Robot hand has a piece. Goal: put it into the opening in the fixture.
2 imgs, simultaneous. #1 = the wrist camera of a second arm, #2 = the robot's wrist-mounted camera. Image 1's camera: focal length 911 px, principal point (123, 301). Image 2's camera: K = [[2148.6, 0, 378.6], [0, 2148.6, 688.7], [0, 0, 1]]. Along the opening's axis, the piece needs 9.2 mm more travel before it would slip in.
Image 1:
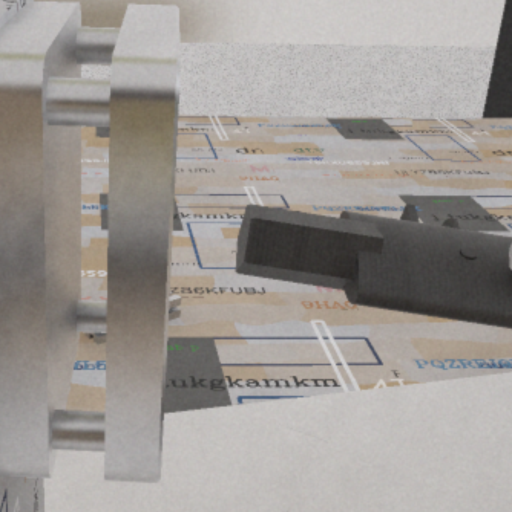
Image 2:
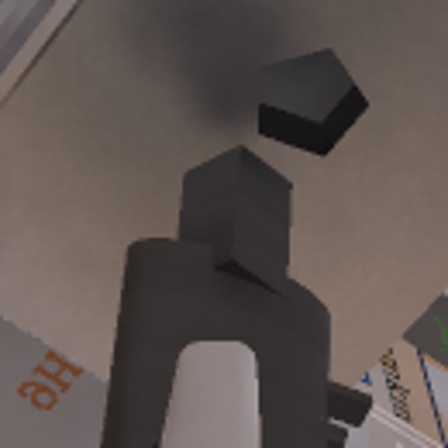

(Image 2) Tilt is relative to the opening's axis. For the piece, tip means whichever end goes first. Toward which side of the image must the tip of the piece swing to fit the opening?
Left

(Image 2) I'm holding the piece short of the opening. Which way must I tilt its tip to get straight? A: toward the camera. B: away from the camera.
B

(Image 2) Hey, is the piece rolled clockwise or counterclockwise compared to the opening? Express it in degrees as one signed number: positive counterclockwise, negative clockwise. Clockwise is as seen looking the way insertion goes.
+16

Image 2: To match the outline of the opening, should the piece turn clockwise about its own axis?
Yes

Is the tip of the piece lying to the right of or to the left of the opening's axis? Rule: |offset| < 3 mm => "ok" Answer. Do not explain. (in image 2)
Left

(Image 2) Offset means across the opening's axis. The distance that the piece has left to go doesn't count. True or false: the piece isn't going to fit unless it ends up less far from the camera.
True

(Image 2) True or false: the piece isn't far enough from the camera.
False
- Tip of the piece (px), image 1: (242, 238)
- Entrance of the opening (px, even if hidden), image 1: (172, 177)
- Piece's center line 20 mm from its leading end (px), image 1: (396, 263)
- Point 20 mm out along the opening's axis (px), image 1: (331, 183)
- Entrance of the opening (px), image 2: (309, 102)
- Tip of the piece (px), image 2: (237, 190)
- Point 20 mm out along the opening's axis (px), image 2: (321, 211)
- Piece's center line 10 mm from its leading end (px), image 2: (232, 259)
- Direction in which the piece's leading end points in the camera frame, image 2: [0.00, -0.73, 0.69]
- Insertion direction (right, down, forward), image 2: [-0.07, -0.64, 0.76]
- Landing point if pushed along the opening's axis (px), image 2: (234, 141)
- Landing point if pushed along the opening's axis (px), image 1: (170, 236)

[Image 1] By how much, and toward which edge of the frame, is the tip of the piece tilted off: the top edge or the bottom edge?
7° toward the top edge

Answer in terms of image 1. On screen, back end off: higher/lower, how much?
Lower, 7°
